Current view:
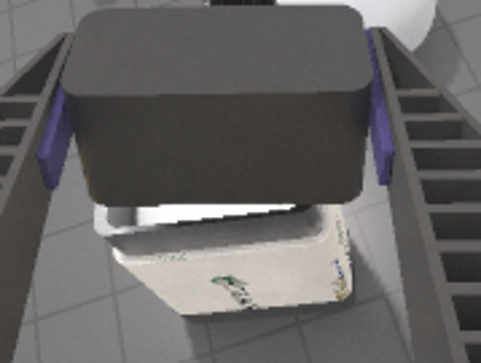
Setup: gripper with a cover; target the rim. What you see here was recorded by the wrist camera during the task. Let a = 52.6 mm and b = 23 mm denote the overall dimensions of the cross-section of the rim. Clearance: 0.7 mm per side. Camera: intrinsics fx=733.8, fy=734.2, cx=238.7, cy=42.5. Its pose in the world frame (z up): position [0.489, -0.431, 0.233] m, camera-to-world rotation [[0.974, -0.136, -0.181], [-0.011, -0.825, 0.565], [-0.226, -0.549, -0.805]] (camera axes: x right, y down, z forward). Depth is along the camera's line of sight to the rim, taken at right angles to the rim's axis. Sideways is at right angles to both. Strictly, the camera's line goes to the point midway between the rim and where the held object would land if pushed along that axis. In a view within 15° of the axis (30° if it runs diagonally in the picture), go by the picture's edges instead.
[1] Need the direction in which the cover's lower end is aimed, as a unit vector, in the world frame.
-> [-0.18, -0.31, -0.94]

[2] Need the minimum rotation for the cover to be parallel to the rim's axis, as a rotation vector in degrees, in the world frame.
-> [18, -11, 0]

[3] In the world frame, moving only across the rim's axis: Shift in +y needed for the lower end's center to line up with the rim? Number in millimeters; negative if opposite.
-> 3

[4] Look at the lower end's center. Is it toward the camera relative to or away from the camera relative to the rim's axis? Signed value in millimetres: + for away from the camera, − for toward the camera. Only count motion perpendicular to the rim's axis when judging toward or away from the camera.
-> -8

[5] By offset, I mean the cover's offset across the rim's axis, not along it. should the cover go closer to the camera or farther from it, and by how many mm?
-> farther from the camera, 8 mm

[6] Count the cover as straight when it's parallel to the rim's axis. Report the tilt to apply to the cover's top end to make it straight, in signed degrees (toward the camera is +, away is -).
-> +11°

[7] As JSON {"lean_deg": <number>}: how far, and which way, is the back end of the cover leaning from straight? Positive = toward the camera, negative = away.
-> {"lean_deg": -11}

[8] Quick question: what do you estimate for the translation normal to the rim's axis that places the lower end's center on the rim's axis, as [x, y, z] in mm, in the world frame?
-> [-10.0, 3.4, 0.0]

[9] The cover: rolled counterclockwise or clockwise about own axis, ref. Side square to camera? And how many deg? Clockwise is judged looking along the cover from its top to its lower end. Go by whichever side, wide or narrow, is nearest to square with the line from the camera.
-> clockwise, 5 degrees

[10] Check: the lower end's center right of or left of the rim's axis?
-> right

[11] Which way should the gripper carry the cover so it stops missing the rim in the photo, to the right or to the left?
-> It should carry it to the left.

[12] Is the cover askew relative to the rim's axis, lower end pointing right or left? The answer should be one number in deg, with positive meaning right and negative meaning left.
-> -18

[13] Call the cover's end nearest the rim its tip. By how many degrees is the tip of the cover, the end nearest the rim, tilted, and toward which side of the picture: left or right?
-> 18° to the left

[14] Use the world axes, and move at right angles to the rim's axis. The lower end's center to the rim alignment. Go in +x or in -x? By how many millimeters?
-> -x, 10 mm
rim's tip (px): (201,177)
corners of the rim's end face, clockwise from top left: (100,147), (307,119), (315,210), (92,236)
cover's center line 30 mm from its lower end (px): (217,46)
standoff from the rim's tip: 16 mm
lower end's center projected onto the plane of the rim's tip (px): (242,186)
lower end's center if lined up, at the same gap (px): (181,147)
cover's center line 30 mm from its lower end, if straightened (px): (185,86)
